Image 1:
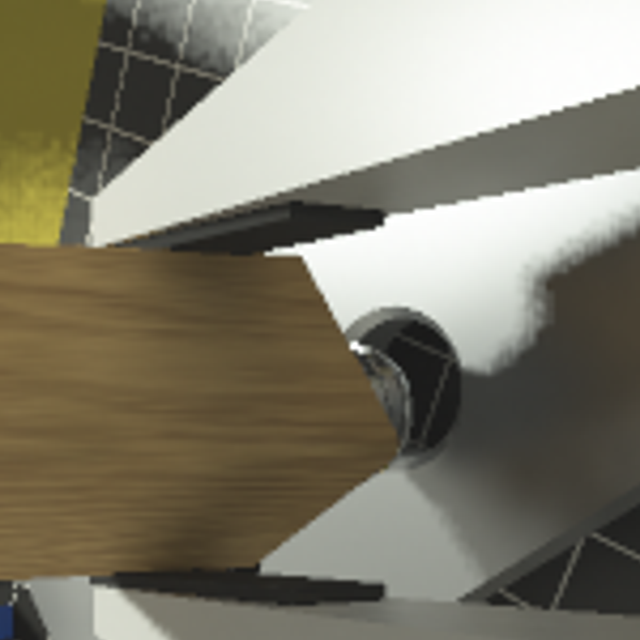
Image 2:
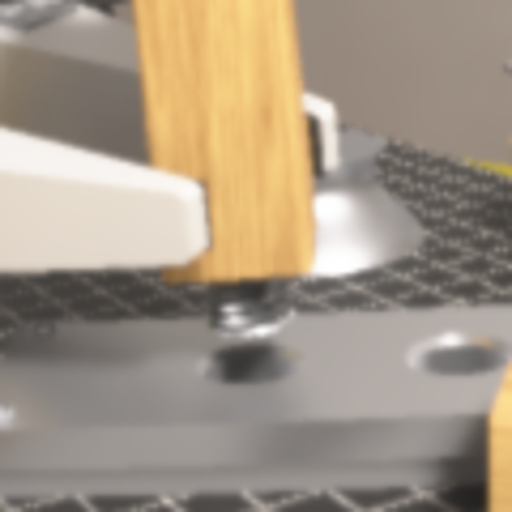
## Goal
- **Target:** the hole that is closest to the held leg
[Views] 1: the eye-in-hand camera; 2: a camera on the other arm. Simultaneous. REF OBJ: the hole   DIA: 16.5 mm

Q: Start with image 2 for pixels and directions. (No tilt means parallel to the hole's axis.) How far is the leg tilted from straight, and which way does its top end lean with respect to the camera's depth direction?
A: 3.9 degrees, top end toward the camera
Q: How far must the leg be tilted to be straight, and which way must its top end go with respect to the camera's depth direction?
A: 3.9 degrees, top end away from the camera
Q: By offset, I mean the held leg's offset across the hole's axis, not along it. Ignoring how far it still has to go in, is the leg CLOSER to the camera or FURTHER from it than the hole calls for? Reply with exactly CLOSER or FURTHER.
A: FURTHER
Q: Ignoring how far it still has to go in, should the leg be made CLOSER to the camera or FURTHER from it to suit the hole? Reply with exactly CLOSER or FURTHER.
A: CLOSER
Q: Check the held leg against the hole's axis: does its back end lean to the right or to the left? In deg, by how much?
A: left, 2.1 degrees
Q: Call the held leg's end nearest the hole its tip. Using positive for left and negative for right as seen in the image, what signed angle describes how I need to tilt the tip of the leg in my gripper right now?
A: 2.1°
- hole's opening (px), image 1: (391, 389)
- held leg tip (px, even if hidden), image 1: (358, 414)
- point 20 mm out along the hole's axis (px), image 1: (267, 402)
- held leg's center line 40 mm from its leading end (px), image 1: (76, 416)
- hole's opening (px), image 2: (250, 363)
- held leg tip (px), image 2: (250, 320)
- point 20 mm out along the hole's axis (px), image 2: (242, 256)
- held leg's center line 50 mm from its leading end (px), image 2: (220, 47)
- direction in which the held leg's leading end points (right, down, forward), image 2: [0.10, 0.94, 0.32]
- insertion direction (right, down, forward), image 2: [0.07, 0.96, 0.25]
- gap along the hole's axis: 7 mm
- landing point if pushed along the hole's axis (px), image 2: (253, 357)
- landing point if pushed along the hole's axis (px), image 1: (401, 409)
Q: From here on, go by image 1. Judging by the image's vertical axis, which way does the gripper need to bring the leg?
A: Up
